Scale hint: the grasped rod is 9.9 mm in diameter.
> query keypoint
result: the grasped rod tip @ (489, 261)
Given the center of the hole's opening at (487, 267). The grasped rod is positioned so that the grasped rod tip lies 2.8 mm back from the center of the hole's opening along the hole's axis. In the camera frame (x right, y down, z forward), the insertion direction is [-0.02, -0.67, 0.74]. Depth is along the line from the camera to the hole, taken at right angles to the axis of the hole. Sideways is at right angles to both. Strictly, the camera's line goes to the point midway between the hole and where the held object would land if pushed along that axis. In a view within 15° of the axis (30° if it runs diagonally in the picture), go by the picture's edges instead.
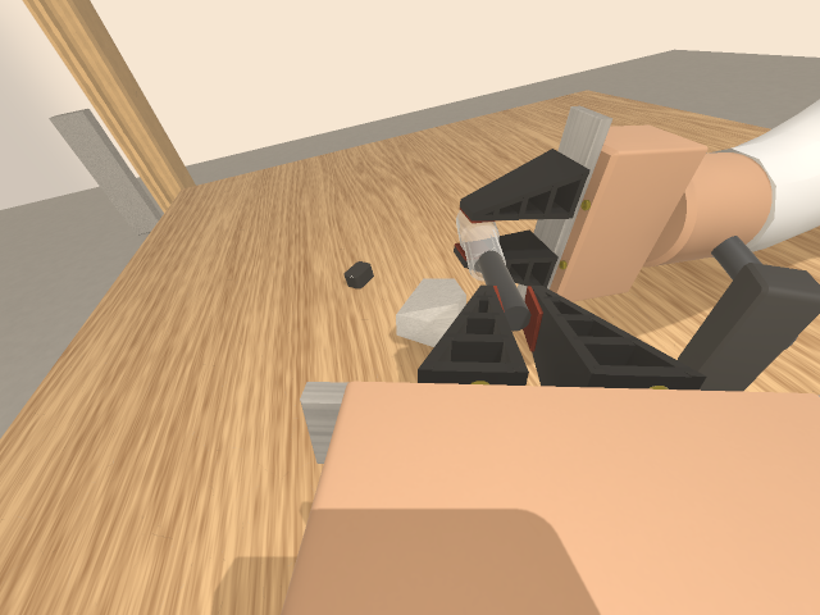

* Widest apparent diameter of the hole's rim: 28 px
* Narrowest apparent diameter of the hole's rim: 22 px
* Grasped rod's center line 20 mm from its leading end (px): (500, 284)
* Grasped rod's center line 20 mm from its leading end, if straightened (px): (498, 291)
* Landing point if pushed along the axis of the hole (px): (488, 257)
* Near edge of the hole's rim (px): (484, 256)
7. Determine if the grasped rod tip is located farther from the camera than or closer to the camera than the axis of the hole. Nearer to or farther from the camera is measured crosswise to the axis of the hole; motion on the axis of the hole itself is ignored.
Closer
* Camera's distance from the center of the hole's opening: 16.0 cm
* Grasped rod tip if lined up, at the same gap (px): (488, 271)
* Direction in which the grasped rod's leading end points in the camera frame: [-0.02, -0.54, 0.84]
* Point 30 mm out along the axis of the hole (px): (500, 313)
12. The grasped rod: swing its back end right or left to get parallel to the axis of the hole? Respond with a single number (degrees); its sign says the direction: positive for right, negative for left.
-3
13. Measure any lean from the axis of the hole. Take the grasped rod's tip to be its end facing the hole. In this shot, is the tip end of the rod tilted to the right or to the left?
It's tilted to the left.
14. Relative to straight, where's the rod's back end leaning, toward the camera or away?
It's leaning toward the camera.
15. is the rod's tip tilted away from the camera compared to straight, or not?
yes
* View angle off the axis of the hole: 37°
